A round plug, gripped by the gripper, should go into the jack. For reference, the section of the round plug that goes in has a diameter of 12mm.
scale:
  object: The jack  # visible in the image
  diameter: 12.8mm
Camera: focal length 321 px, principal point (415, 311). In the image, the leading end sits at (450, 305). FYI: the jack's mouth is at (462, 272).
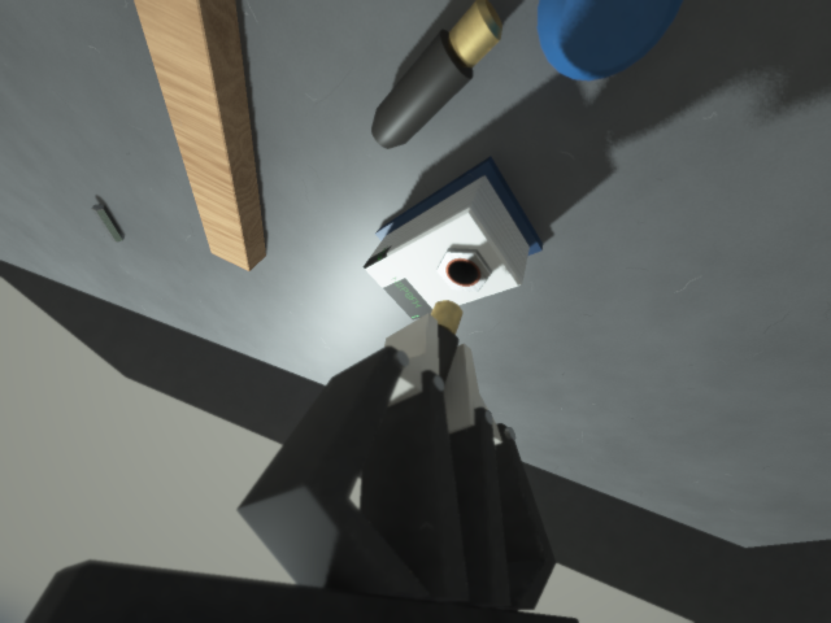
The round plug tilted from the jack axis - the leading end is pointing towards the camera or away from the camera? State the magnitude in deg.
towards, 14°
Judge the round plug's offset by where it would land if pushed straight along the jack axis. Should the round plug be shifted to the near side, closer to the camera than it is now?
Yes
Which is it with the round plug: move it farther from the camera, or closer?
Move it closer to the camera, 9.1 mm.
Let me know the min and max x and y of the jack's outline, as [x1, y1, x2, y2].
[447, 260, 478, 284]
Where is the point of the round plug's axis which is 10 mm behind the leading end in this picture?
(442, 326)
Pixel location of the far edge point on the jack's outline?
(458, 283)
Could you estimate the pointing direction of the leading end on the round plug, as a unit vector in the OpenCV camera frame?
[0.35, -0.83, 0.43]
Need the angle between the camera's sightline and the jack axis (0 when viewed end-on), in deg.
41°
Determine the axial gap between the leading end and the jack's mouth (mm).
11.1 mm
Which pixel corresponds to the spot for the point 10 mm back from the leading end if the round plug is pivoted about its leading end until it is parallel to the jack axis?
(443, 323)
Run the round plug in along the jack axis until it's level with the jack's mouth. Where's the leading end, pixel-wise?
(457, 287)
